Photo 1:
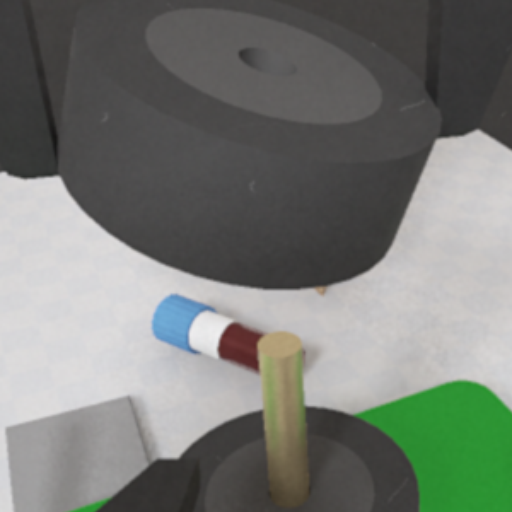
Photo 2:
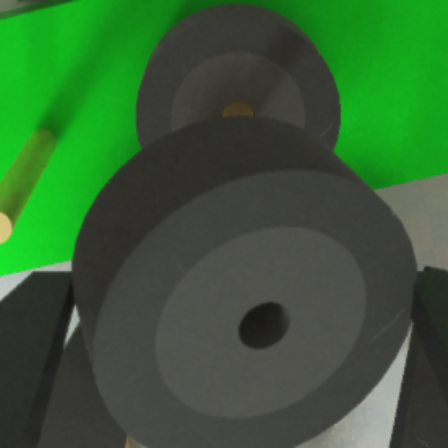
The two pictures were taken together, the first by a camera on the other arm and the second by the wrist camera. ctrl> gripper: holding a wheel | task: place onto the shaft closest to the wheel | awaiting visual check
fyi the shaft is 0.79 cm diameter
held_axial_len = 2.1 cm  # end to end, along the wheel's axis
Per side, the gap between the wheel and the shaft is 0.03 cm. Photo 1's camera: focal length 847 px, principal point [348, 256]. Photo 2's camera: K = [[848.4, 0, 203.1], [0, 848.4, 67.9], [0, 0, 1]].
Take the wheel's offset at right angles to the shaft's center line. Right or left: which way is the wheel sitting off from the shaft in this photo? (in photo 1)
left
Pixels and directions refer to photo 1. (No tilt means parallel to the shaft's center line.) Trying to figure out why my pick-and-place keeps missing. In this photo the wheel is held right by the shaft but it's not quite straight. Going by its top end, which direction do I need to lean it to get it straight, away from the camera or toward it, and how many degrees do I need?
Away from the camera, 6°
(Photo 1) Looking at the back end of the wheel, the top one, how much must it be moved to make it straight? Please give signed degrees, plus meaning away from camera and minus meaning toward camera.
+6°
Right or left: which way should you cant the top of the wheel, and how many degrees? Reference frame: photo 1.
Left, 18 degrees
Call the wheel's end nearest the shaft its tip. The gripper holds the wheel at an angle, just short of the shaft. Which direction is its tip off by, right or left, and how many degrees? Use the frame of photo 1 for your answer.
Left, 18 degrees
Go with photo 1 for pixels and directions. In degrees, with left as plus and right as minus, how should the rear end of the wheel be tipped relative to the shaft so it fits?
+18°
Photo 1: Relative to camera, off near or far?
Near
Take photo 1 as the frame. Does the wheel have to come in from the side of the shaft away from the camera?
No
